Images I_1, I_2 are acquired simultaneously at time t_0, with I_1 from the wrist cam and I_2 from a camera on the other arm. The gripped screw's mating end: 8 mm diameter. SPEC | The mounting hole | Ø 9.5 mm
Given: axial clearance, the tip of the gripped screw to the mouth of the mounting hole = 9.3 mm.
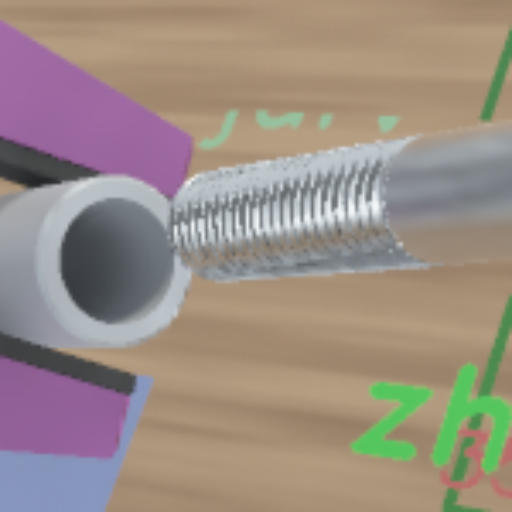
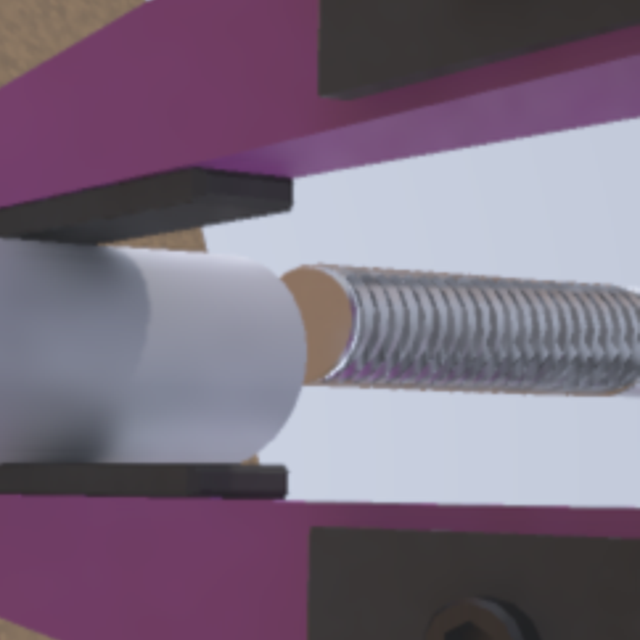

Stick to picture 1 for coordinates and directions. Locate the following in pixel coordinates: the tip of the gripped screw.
(213, 226)
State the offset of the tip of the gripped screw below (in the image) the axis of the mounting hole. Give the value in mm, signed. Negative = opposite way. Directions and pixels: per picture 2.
-2.6
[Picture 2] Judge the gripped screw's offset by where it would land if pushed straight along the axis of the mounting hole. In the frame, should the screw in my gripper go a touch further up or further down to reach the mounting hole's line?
down
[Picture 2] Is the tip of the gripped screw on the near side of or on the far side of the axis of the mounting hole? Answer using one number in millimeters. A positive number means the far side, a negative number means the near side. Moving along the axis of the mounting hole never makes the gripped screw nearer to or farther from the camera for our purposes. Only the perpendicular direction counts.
2.7
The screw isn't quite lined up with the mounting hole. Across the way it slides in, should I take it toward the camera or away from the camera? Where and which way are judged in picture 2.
toward
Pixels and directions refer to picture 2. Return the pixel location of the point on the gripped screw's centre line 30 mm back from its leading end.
(623, 342)
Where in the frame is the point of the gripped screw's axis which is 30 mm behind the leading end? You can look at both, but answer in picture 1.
(459, 196)
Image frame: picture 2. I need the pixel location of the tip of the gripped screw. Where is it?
(301, 324)
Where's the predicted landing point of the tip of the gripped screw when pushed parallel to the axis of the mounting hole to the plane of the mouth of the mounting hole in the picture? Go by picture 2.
(188, 318)
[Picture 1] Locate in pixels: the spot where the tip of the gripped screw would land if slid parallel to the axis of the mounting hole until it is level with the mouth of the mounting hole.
(154, 233)
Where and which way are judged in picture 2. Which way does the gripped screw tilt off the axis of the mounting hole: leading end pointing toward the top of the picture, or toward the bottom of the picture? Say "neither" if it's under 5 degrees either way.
neither
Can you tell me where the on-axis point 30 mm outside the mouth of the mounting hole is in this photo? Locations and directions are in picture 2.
(564, 377)
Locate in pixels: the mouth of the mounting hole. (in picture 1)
(117, 261)
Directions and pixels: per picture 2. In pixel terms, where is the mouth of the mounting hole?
(219, 362)
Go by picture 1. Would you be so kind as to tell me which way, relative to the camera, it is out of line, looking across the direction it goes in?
Away from the camera
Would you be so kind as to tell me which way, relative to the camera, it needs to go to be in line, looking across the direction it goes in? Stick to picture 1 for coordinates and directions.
Toward the camera
